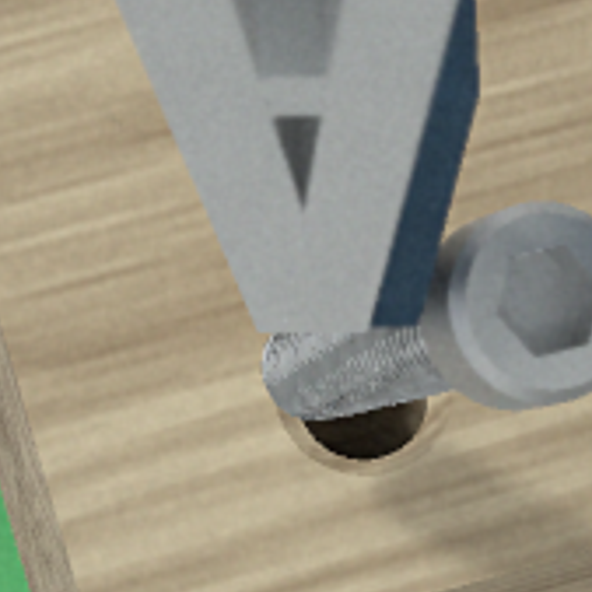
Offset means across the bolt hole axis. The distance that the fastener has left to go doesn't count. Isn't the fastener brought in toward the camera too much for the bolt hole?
Yes
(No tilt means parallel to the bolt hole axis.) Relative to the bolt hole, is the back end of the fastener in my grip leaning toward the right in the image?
Yes
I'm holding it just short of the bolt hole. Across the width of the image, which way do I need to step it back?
To the right.
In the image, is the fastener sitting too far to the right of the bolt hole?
No
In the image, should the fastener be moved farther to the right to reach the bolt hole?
Yes
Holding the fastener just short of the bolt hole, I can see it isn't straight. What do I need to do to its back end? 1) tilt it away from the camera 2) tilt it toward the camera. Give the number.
1
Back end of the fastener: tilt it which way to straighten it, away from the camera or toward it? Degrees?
Away from the camera, 11°
